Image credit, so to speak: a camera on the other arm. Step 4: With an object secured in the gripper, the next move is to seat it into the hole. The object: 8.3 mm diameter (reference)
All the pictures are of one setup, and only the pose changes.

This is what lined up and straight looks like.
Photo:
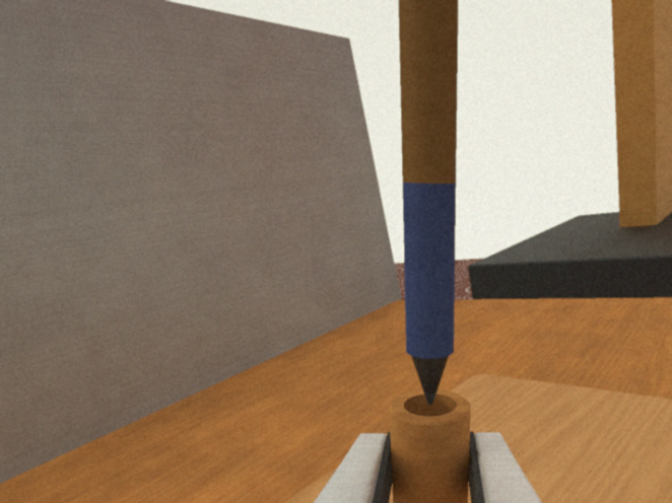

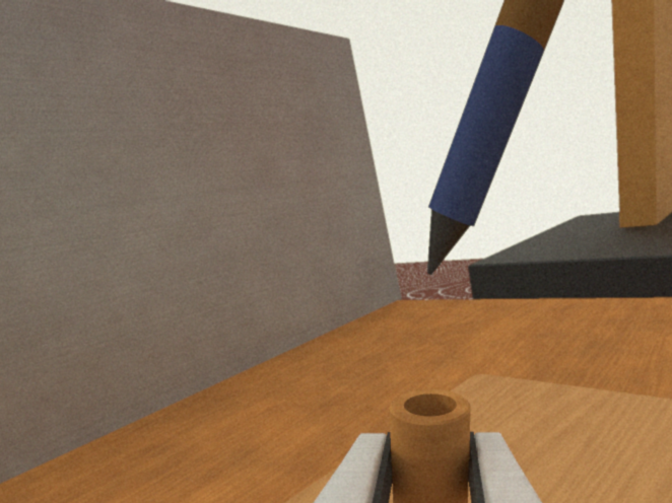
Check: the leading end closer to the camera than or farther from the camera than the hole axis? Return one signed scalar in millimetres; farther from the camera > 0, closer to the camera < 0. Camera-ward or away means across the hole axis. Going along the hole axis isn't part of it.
3.6
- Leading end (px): (429, 274)

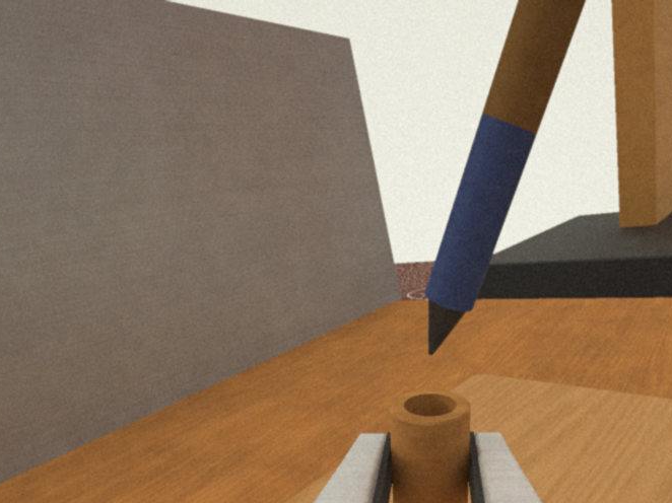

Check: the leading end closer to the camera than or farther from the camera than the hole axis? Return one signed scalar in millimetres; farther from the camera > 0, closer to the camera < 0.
-1.4
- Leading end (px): (430, 354)
